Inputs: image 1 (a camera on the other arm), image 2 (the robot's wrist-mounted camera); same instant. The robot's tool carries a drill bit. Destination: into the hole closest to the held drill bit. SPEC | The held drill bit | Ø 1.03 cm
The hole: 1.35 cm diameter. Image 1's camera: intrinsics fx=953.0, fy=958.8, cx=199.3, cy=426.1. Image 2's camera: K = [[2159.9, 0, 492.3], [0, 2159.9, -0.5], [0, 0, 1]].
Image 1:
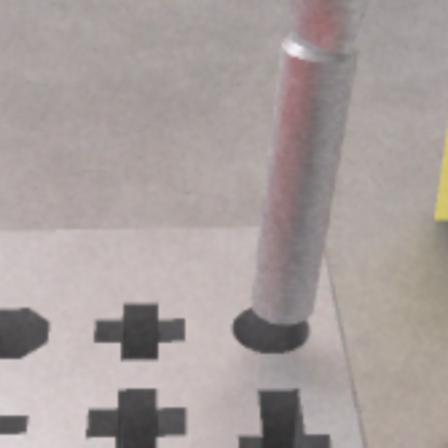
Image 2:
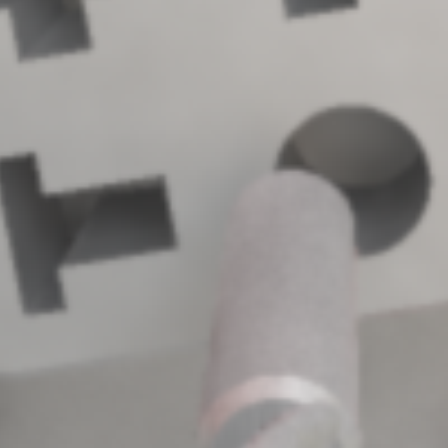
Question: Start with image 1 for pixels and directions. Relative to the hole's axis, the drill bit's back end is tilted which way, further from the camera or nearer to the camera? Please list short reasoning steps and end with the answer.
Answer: Leading end at (281, 310)
30 mm back along its center line: (307, 137)
If it were straight, that would be at (293, 139)
The difference has a component of 3.3 px further from the camera
At about 3.42 px/mm, that's 3.3 / 3.42 = 1.0 mm
Its back end leans asin(1.0 / 30) = 2° that way, so its leading end points nearer to the camera
Answer: further

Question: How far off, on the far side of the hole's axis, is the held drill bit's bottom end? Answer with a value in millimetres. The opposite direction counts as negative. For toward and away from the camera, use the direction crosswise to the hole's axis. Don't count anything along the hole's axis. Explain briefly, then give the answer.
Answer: Image 1: leading end at (281, 310), hole at (271, 328)
Image 2: leading end at (291, 226), hole at (352, 182)
Let g be the gap along the axis, d the offset away from image 1's camera, and s the offset to the right in image 1
s ≈ 1.5 mm
In image 1 it looks 3.1 mm out along the axis: 0.78 g + 0.62 d = 3.1
In image 2 it looks -4.6 mm across the axis (right is positive): 0.99 d + 0.16 s = -4.6
Solving: g = 7.9 mm, d = -4.9 mm
Answer: -4.9

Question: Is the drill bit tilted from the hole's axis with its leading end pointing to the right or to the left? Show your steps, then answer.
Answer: Leading end at (281, 310)
30 mm back along its center line: (307, 137)
If it were straight, that would be at (293, 139)
The difference has a component of 13.5 px to the right
At about 7.09 px/mm, that's 13.5 / 7.09 = 1.9 mm
Its back end leans asin(1.9 / 30) = 4° that way, so its leading end points to the left
Answer: left

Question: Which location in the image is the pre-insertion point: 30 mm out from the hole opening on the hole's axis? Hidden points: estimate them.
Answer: (280, 171)

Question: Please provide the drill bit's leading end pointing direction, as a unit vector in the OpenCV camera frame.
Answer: [-0.06, 0.73, 0.68]

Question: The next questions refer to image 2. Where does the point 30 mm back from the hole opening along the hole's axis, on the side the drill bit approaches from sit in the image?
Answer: (340, 287)

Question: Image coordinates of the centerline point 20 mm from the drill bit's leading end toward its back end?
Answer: (285, 318)

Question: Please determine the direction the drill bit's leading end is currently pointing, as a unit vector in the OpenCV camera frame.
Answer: [-0.07, -0.23, 0.97]

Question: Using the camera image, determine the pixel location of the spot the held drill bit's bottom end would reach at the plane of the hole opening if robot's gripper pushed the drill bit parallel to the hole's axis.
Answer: (296, 202)

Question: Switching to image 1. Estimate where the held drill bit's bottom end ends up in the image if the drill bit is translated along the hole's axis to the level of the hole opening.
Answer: (278, 347)

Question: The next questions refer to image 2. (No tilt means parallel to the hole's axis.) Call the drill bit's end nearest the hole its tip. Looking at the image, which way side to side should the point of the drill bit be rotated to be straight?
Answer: Right

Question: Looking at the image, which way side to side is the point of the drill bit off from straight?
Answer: Left
